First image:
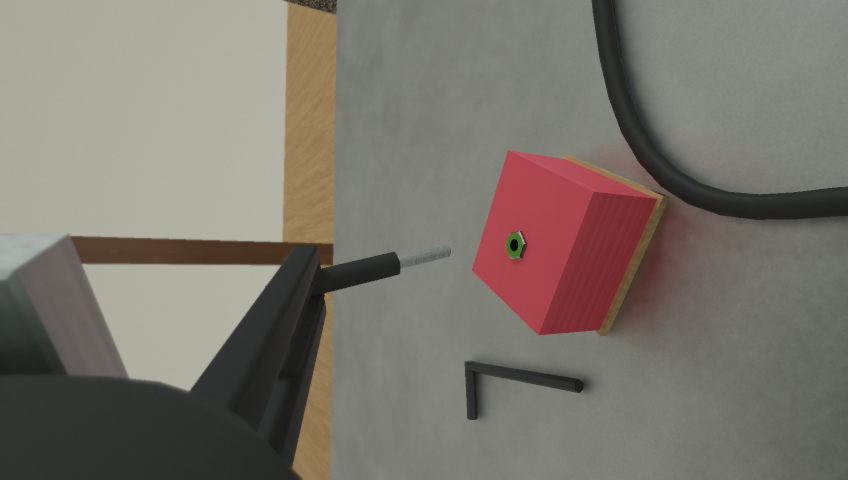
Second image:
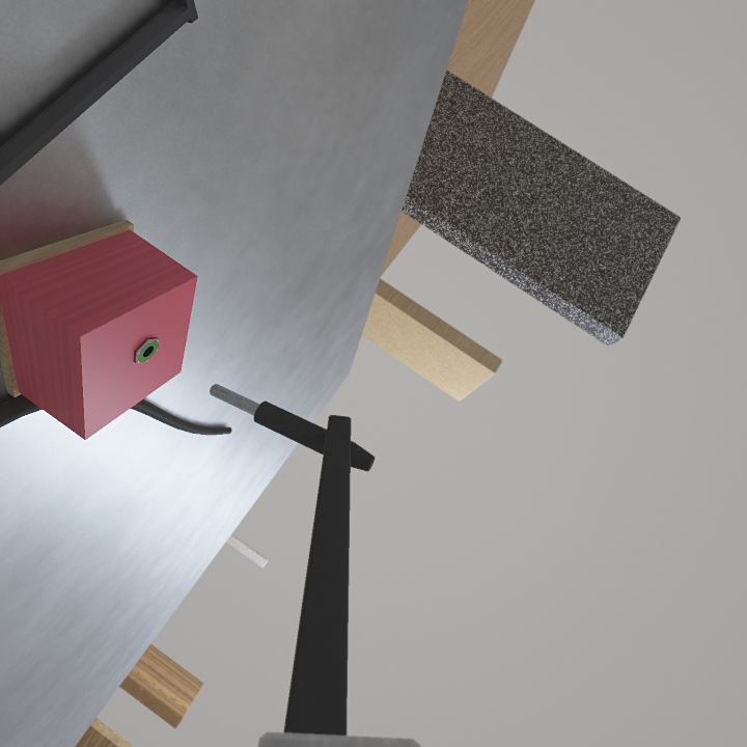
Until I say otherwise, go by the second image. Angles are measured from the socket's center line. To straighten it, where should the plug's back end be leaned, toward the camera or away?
It should be leaned away from the camera.
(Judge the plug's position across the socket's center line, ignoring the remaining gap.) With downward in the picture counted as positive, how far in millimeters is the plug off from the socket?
-2.0 mm
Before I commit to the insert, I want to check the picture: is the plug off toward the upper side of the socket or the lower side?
It's off toward the upper side in the picture.
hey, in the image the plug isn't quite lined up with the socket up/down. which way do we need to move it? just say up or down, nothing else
down
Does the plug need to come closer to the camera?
No.
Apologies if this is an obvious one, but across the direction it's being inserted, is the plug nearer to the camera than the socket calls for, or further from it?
nearer
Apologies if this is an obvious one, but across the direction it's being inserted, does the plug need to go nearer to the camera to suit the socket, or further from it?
further
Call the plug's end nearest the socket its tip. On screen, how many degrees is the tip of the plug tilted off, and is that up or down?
8°, down
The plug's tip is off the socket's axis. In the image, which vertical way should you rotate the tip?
Up
